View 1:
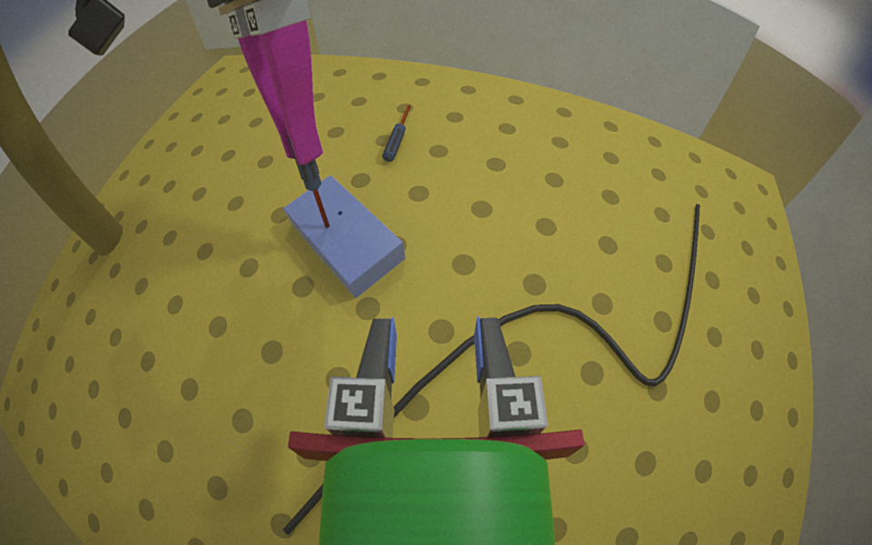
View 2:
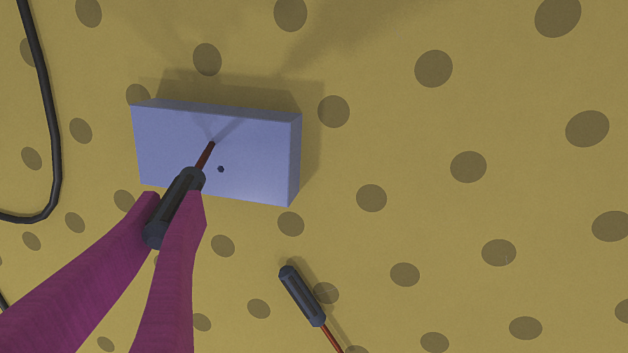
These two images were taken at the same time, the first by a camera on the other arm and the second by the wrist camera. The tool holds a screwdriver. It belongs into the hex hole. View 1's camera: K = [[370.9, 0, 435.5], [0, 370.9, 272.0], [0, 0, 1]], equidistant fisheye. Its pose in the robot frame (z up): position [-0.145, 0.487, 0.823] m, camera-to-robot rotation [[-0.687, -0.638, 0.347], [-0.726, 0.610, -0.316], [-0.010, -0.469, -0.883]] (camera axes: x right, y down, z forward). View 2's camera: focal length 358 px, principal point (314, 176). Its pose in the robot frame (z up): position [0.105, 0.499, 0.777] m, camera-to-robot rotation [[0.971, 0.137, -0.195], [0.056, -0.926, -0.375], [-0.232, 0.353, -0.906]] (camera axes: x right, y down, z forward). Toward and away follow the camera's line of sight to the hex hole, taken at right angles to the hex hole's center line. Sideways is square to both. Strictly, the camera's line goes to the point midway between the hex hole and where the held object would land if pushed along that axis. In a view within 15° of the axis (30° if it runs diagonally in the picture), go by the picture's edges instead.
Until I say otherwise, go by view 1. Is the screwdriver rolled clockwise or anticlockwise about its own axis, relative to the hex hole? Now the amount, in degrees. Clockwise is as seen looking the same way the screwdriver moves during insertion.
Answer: Can't tell exactly from this view: somewhere between 20.0 degrees clockwise and 18.0 degrees anticlockwise. A closer look or another angle would help.
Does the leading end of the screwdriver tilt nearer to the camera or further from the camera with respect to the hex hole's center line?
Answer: nearer
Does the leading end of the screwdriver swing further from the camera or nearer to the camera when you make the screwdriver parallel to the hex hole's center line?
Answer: further
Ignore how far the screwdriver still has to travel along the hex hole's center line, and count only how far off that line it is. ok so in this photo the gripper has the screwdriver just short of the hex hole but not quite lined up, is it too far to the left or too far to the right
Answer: too far to the left
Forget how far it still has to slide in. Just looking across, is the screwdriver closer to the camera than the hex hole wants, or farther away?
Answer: closer
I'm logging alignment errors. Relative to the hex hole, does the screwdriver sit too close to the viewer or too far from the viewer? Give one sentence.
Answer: It sits too close to the viewer.
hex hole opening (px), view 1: (339, 213)
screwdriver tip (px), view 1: (327, 226)
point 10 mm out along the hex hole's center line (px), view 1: (336, 204)
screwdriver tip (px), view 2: (212, 143)
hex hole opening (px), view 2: (220, 169)
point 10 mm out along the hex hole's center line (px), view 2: (211, 175)
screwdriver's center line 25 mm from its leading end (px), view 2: (199, 166)
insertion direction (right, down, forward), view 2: [0.23, -0.35, 0.91]
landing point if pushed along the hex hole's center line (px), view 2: (212, 143)
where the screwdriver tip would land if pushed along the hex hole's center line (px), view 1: (327, 227)
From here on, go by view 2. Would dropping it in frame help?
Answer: Yes
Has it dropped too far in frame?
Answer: No
